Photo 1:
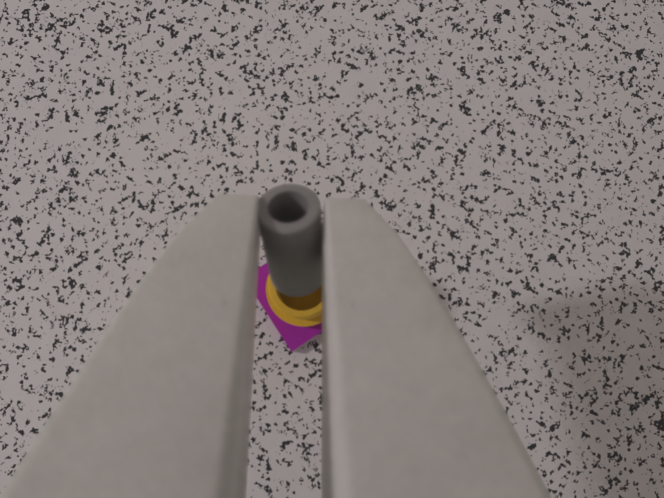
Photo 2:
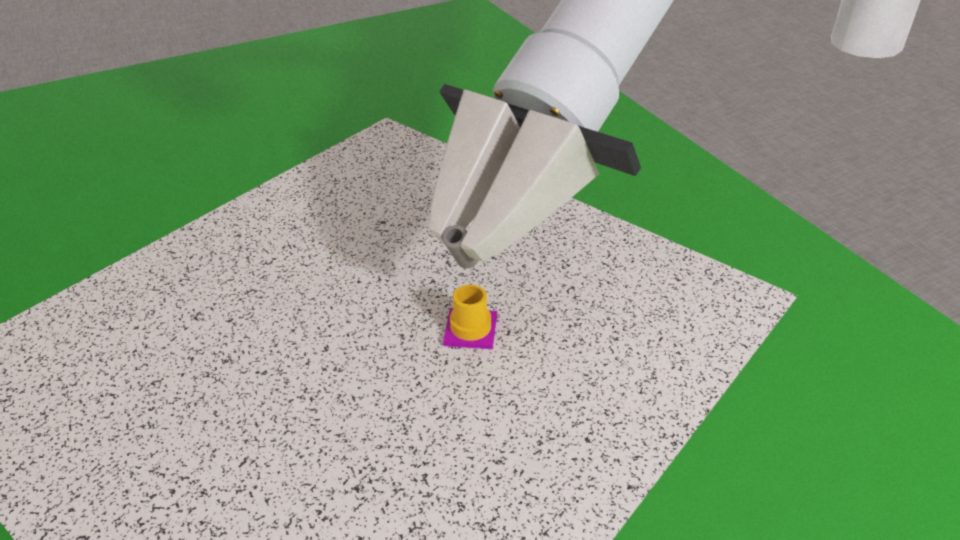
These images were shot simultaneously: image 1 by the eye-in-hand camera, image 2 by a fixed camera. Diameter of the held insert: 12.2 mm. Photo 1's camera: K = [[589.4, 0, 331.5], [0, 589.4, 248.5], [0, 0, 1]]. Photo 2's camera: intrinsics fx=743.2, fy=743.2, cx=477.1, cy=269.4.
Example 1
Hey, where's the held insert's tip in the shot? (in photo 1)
(297, 272)
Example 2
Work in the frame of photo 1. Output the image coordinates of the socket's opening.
(301, 283)
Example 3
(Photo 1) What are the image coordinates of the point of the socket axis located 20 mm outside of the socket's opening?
(298, 276)
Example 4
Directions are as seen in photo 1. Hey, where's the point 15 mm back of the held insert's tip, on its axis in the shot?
(291, 232)
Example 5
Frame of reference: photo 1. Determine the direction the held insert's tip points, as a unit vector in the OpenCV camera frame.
[0.03, 0.58, 0.82]
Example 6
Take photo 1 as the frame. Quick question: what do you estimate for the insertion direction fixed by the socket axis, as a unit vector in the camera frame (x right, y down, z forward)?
[-0.01, 0.14, 0.99]
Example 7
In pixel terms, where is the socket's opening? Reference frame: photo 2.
(469, 295)
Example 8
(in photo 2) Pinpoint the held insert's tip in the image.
(468, 257)
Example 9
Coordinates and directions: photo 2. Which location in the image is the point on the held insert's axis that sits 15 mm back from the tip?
(459, 243)
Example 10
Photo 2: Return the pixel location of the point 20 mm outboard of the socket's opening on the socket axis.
(468, 265)
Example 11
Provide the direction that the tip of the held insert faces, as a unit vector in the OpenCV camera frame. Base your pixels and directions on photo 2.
[0.27, 0.43, 0.86]
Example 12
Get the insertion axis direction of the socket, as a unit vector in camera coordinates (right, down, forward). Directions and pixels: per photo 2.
[0.02, 0.76, 0.65]
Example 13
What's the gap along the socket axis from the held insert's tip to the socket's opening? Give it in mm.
25.4 mm
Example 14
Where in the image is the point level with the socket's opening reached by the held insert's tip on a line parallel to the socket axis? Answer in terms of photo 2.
(469, 295)
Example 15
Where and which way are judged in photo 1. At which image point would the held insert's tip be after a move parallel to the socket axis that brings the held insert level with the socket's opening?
(301, 282)
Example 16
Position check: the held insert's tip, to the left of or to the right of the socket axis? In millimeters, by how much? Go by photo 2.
0.2 mm left
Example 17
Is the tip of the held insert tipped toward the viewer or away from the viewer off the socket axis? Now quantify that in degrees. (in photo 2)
23 degrees away
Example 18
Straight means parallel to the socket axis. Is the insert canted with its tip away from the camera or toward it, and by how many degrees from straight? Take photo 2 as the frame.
Tip away from the camera, 23°
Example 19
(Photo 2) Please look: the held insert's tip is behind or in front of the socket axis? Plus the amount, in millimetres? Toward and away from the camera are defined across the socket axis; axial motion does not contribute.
0.2 mm in front
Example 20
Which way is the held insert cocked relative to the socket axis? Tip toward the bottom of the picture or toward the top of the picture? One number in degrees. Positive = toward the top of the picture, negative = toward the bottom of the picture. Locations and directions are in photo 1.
-27
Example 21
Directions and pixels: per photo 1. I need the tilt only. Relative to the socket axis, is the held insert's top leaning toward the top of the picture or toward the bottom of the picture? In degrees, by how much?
27 degrees up
